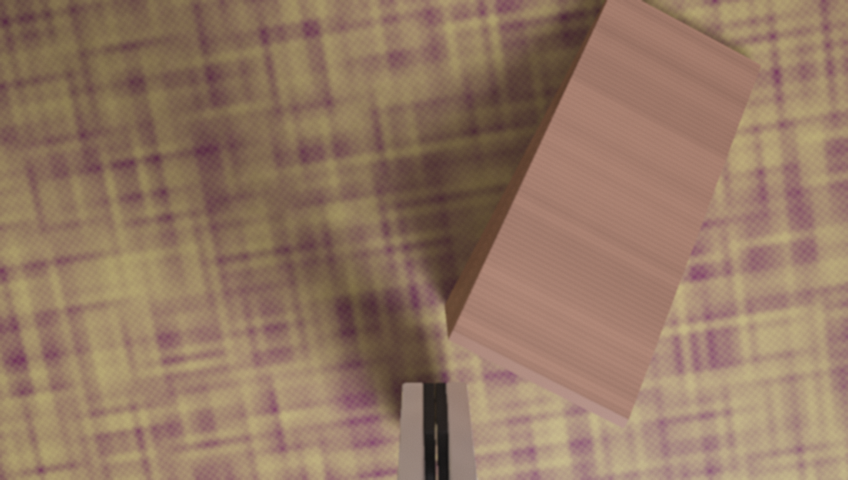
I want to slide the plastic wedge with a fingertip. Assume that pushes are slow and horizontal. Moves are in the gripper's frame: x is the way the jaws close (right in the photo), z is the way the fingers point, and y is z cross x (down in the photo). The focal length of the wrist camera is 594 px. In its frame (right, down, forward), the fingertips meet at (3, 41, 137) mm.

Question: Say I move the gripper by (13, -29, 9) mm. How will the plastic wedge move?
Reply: It slides, and turns clockwise by about 10° (seen from above).
